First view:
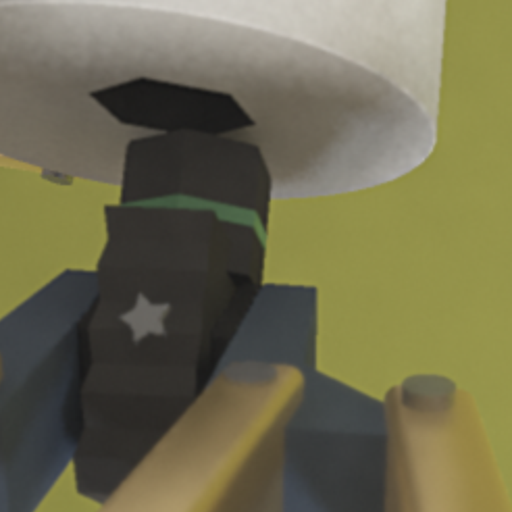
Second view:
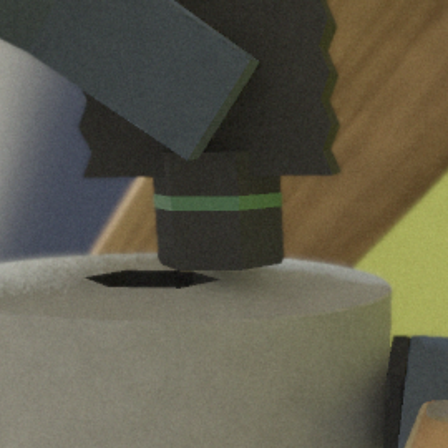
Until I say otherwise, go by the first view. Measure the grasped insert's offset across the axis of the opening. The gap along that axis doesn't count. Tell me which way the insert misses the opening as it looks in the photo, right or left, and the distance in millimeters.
Right, 3.4 millimeters
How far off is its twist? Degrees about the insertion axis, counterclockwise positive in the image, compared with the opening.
-8
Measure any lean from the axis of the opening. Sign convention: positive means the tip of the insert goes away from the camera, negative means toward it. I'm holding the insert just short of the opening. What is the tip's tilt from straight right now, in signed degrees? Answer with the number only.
3
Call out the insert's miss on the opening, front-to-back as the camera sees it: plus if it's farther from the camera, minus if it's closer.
+8.1 mm
